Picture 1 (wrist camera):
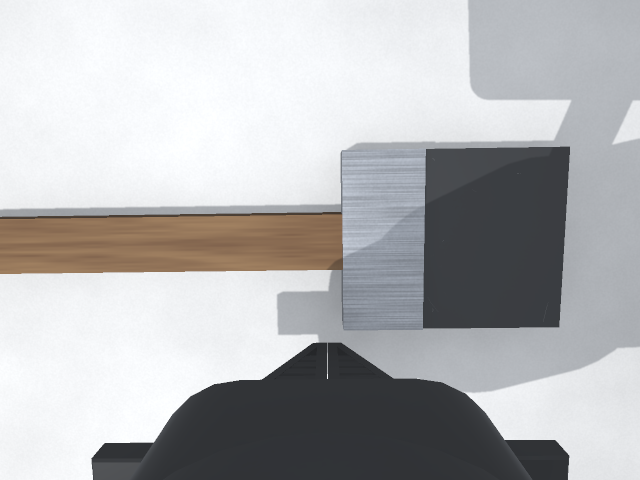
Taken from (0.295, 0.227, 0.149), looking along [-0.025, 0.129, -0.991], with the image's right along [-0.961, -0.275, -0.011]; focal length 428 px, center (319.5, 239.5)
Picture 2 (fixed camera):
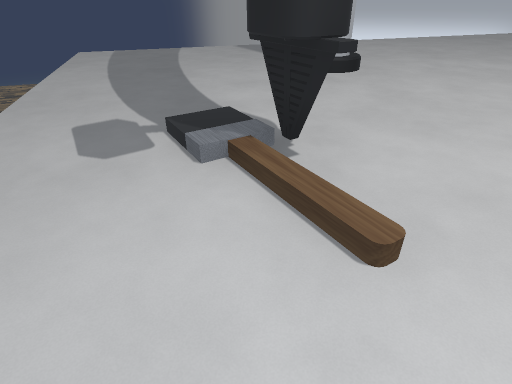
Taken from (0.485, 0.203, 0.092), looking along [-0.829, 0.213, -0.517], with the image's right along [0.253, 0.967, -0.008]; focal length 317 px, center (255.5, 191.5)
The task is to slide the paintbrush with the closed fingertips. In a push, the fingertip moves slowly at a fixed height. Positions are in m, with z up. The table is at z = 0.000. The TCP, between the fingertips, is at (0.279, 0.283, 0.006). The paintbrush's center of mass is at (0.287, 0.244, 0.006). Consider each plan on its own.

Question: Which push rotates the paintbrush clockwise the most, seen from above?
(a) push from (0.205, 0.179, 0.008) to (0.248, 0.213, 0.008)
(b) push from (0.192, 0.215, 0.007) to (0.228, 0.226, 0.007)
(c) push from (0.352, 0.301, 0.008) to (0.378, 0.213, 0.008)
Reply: (c)

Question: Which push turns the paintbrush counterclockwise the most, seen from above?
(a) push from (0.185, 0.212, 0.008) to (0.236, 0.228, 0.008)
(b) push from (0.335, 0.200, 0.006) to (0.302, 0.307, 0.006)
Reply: (b)

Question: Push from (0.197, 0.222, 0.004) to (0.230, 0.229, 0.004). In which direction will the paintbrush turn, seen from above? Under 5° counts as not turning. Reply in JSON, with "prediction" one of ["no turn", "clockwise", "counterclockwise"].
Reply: {"prediction": "no turn"}

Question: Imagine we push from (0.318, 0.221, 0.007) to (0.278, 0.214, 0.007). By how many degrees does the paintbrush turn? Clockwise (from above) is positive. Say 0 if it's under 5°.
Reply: 10

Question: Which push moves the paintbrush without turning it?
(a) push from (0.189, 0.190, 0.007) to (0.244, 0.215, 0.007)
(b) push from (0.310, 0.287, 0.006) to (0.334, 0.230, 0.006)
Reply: (a)

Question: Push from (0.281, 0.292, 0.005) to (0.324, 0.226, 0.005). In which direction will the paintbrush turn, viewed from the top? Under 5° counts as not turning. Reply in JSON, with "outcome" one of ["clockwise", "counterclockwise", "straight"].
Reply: {"outcome": "clockwise"}

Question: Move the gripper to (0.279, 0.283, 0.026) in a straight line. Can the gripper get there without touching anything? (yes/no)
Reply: yes

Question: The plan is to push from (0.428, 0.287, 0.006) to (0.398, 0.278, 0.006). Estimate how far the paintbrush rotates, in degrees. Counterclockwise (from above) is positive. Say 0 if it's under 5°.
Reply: 0

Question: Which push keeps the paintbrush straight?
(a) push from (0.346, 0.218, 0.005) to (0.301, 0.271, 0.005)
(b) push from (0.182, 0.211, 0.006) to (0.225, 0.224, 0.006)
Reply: (b)

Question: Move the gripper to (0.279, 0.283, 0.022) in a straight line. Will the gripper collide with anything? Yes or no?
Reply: No

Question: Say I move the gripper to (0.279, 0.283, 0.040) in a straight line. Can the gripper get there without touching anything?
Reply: Yes

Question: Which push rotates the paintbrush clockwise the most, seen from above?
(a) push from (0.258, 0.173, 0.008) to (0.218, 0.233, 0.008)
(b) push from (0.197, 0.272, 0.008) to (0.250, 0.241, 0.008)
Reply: (a)
